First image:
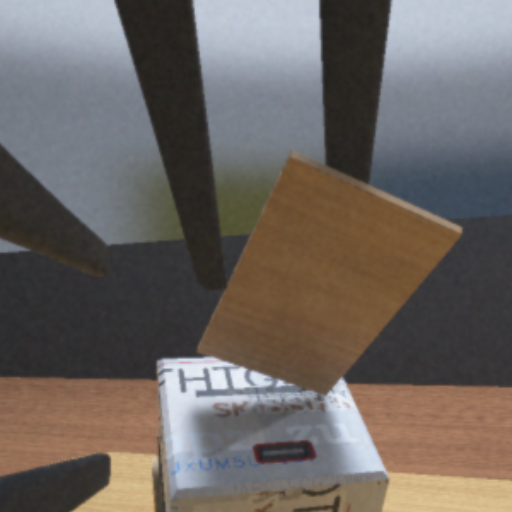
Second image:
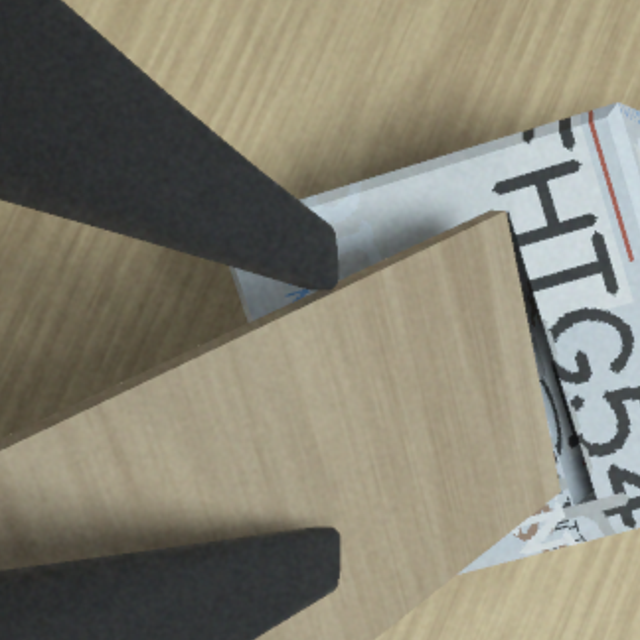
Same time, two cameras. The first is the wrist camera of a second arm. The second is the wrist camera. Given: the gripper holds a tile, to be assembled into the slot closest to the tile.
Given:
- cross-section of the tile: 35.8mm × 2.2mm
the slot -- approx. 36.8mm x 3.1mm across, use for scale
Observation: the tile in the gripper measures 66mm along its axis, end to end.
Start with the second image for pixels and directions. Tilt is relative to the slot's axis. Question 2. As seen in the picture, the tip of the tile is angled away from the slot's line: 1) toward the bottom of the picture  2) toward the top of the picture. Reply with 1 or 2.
2
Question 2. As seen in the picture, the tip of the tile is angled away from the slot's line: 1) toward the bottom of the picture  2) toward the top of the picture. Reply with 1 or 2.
2
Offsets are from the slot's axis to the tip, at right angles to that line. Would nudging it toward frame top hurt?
Yes
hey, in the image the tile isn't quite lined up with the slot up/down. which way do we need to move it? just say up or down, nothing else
down
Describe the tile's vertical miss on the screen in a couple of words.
Too far up
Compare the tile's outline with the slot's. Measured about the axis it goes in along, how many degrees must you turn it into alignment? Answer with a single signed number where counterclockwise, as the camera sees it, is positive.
+15 degrees
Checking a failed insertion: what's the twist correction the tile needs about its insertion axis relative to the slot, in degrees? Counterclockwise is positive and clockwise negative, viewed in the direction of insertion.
15°
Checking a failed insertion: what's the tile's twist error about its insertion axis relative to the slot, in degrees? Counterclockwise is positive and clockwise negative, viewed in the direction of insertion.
-15°
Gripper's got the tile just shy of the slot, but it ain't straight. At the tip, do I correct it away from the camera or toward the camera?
Away
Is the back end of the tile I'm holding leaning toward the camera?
No.
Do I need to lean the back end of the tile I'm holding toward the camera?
Yes.
